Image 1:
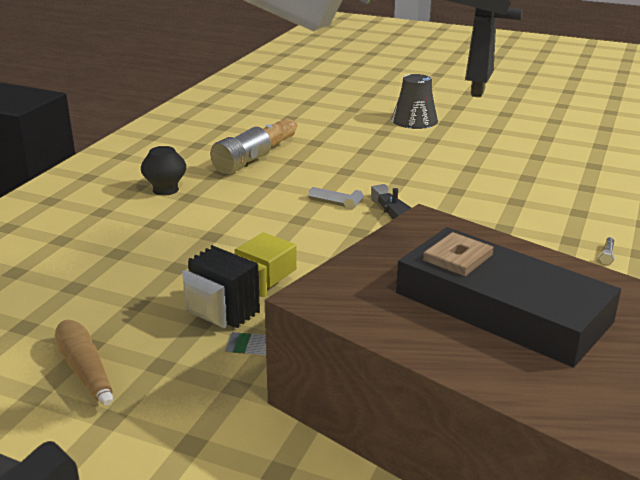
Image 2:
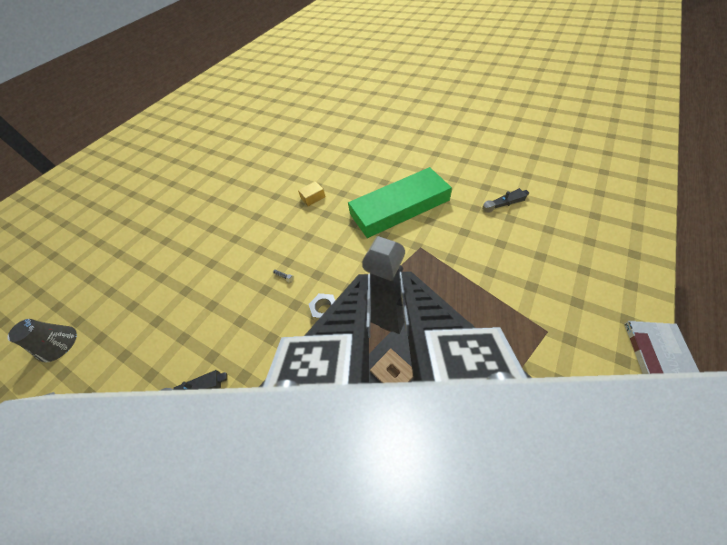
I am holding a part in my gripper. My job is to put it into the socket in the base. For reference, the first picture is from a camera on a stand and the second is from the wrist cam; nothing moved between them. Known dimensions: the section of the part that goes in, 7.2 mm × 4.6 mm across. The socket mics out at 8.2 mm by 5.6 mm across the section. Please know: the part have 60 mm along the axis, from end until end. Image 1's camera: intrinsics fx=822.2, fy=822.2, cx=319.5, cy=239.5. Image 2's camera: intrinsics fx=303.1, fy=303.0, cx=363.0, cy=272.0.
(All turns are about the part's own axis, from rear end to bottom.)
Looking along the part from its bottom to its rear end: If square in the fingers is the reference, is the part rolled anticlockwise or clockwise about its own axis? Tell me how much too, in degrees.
Anticlockwise, 27°
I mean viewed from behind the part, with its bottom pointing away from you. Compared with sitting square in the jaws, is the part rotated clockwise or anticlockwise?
Clockwise
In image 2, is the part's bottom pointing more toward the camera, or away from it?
Away
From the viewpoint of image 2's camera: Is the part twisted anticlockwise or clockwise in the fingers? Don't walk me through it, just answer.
Clockwise
